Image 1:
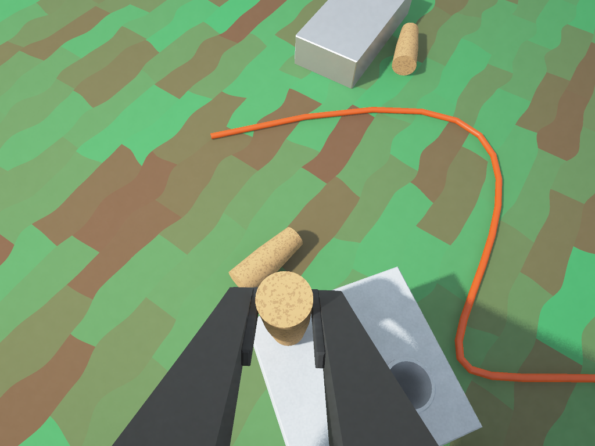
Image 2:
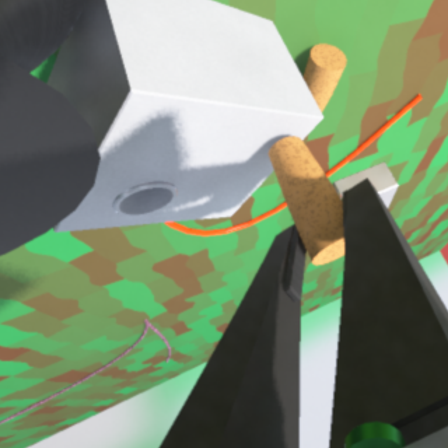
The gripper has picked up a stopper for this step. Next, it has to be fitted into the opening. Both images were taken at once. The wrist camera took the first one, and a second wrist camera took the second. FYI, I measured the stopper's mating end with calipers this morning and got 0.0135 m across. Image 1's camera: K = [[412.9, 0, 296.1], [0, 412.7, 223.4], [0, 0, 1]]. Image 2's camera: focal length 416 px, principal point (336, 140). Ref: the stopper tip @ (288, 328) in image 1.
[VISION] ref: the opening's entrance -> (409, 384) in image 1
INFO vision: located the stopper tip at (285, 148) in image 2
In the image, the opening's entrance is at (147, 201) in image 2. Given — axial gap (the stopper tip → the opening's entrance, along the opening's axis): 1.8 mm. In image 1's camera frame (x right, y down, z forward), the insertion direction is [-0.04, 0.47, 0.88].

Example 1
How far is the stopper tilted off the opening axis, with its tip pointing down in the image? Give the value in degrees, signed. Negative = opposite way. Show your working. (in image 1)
Tip at (288, 328)
30 mm back along its center line: (284, 302)
If it were straight, that would be at (290, 299)
The difference has a component of 3.0 px down in the image
At about 3.81 px/mm, that's 3.0 / 3.81 = 0.8 mm
Its rear end leans asin(0.8 / 30) = 2° that way, so its tip points up in the image
=> -2
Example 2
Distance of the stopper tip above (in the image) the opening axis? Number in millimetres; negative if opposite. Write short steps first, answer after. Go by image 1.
Tip at (288, 328), opening at (409, 384)
Gap along the axis ≈ 1.8 mm
Pushed straight in, it lands at (288, 330)
Its miss has a component of 53.8 px up in the image
Scale that way ≈ 3.29 px/mm
Offset = 53.8 / 3.29 = 16.4 mm
=> 16.4
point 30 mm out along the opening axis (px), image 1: (443, 368)
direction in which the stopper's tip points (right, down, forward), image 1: [0.01, 0.45, 0.89]
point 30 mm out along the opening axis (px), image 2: (174, 306)
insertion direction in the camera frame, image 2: [-0.42, -0.79, 0.44]
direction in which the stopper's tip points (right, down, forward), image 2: [-0.45, -0.76, 0.47]
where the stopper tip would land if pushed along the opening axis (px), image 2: (283, 143)
